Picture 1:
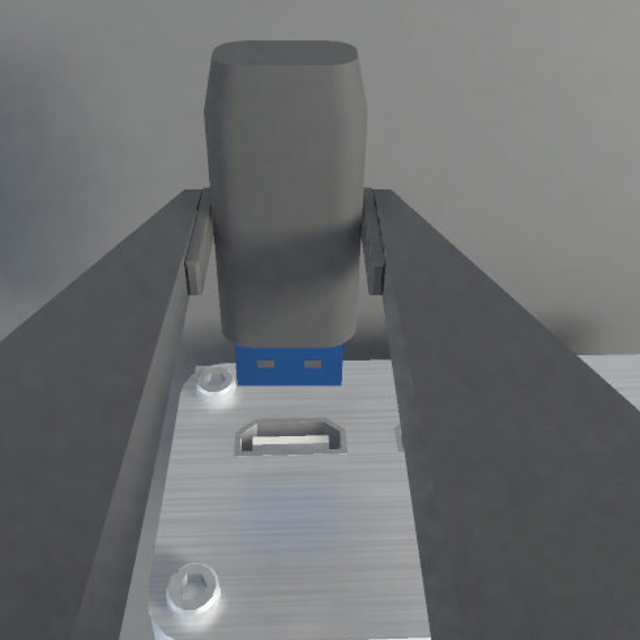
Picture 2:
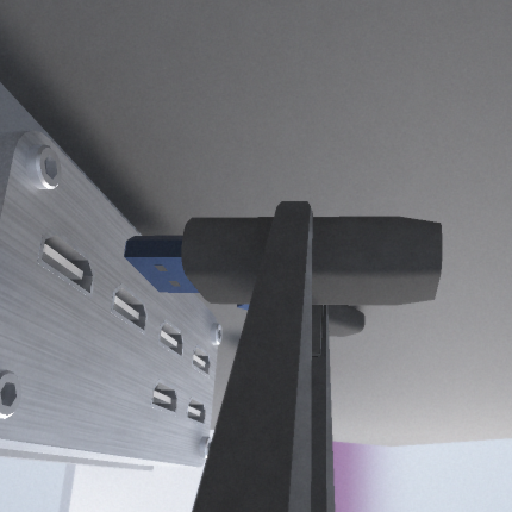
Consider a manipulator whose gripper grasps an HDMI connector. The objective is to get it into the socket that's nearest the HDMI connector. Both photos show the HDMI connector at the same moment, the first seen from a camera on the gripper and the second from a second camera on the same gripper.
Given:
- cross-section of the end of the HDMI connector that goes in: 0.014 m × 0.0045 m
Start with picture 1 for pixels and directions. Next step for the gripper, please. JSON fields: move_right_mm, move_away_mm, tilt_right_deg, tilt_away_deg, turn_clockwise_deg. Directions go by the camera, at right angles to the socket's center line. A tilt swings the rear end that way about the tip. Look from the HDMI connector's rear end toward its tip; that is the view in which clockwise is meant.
{"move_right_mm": 0.0, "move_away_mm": 0.0, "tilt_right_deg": 0, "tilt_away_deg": 0, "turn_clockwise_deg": -2}
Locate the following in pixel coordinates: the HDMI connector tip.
(289, 375)
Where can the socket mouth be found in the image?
(290, 436)
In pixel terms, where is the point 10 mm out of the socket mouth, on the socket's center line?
(289, 386)
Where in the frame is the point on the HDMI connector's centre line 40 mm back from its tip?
(285, 100)
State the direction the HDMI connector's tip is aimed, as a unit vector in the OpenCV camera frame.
[0.00, 0.85, 0.52]
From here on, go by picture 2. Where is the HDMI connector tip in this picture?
(143, 262)
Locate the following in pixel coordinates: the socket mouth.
(69, 262)
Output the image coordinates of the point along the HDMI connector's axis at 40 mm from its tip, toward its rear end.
(401, 263)
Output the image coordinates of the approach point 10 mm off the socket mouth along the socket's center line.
(130, 262)
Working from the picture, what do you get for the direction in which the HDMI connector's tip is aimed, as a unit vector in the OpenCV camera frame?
[-0.99, -0.01, 0.11]
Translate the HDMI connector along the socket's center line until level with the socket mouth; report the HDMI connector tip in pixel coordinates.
(69, 262)
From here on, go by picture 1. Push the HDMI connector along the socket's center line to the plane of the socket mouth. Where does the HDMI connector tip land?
(290, 436)
